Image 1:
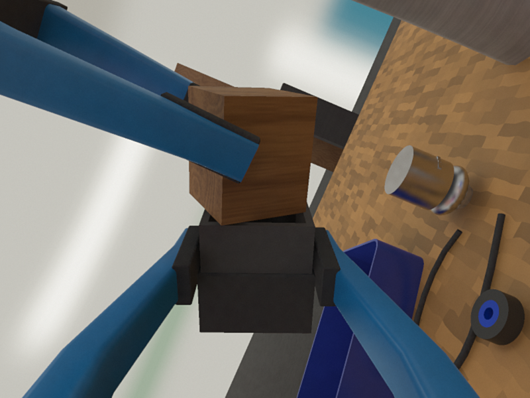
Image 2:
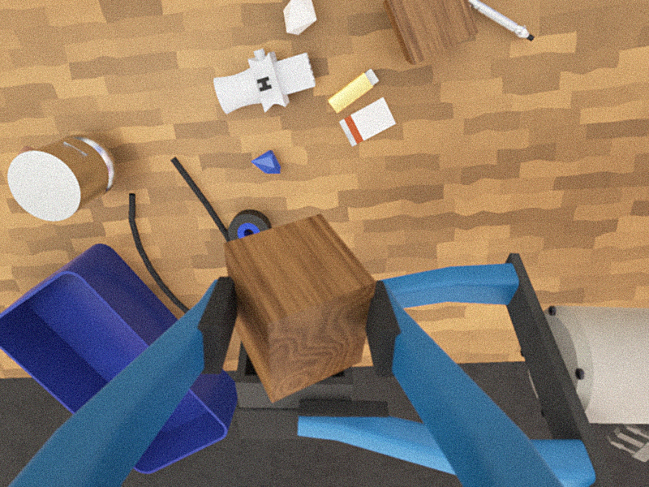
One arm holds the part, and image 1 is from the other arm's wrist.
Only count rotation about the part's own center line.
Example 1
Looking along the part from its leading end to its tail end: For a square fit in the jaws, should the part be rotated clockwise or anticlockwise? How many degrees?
28° anticlockwise
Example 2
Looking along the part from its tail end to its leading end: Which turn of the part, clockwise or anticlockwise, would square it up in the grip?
clockwise
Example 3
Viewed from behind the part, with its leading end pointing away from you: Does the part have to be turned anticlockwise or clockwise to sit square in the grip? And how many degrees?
28° clockwise
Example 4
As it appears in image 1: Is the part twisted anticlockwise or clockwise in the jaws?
anticlockwise
